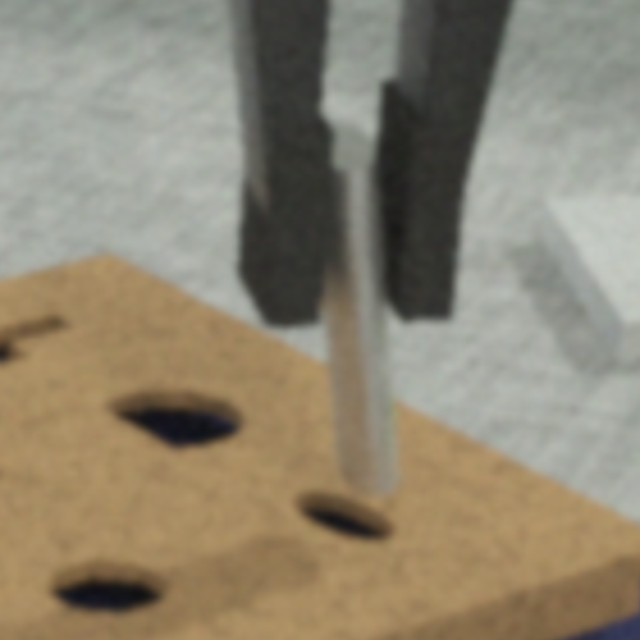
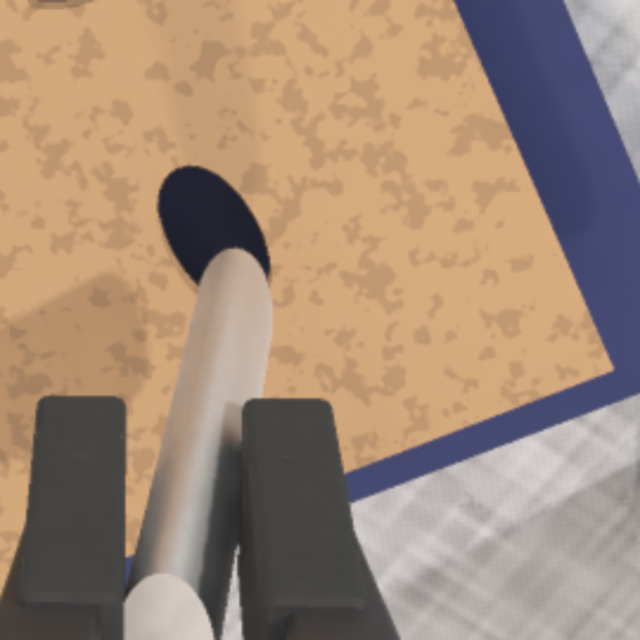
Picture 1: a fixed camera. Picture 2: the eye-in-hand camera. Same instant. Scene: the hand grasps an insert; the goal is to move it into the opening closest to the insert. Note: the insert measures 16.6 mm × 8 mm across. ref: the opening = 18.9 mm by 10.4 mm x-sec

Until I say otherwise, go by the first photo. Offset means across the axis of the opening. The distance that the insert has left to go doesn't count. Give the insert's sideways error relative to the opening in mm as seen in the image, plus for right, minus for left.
+2.9 mm
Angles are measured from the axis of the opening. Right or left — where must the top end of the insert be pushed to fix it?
It must be pushed to the right.
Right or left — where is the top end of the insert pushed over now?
It is pushed over to the left.
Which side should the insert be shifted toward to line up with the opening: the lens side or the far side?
the far side
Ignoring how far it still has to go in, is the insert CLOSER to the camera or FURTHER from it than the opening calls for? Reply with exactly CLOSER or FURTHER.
CLOSER
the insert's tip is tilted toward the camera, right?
no
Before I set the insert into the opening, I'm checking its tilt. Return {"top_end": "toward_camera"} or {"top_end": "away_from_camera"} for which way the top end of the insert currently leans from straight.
{"top_end": "toward_camera"}
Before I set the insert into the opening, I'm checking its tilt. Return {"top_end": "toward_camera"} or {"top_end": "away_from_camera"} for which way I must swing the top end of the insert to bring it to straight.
{"top_end": "away_from_camera"}
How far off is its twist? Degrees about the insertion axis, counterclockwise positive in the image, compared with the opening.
-25
